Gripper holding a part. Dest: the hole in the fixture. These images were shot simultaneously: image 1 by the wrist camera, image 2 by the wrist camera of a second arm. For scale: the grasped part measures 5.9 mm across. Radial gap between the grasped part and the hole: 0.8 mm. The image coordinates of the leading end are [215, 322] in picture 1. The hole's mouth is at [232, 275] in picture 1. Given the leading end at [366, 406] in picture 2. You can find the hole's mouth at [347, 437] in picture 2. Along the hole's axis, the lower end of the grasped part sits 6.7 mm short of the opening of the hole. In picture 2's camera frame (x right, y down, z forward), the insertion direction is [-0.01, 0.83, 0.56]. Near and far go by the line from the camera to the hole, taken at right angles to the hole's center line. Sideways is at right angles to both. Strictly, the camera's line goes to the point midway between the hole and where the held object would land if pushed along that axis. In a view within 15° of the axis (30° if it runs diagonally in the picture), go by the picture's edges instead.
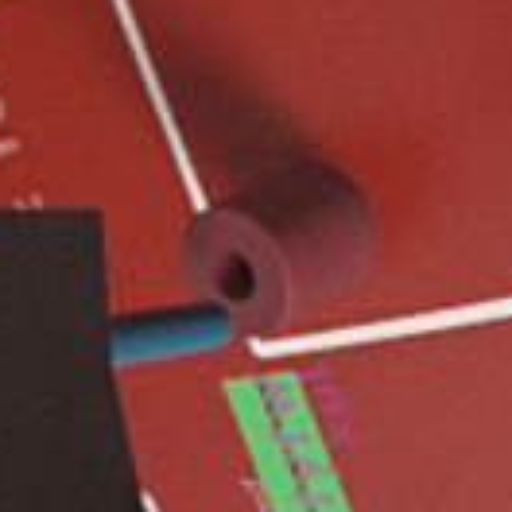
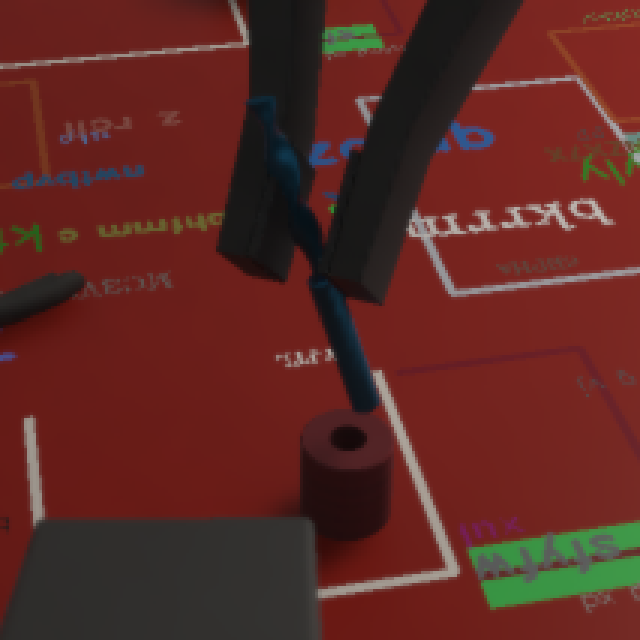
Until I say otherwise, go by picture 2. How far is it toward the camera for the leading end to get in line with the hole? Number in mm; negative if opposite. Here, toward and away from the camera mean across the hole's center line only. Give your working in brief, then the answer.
Picture 2: leading end at [366, 406], hole at [347, 437]
Picture 1: leading end at [215, 322], hole at [232, 275]
Let g be the gap along the axis, d the offset away from picture 2's camera, and s the offset to the right in picture 2
s ≈ 3.5 mm
In picture 2 it looks 6.3 mm out along the axis: 0.74 g + 0.67 d - 0.01 s = 6.3
In picture 1 it looks 4.7 mm out along the axis: 0.74 g - 0.6 d + 0.31 s = 4.7
Solving: g = 6.6 mm, d = 2.1 mm
=> +2.1
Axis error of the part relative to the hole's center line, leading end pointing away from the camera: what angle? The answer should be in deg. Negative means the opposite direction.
-6
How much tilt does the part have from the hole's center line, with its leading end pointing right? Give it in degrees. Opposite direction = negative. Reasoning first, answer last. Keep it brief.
Leading end at [366, 406]
50 mm back along its center line: [291, 190]
If it were straight, that would be at [374, 195]
The difference has a component of 84.1 px left
At about 5.5 px/mm, that's 84.1 / 5.5 = 15.3 mm
Its rear end leans asin(15.3 / 50) = 18° that way, so its leading end points right
=> +18
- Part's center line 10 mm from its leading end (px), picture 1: [164, 331]
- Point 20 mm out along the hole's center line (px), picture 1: [122, 337]
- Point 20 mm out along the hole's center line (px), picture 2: [349, 359]
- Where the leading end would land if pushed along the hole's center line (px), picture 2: [365, 431]
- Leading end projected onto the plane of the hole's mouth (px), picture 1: [249, 302]
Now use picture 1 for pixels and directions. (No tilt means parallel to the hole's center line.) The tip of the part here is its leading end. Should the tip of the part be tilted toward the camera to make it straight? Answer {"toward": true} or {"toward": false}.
{"toward": true}
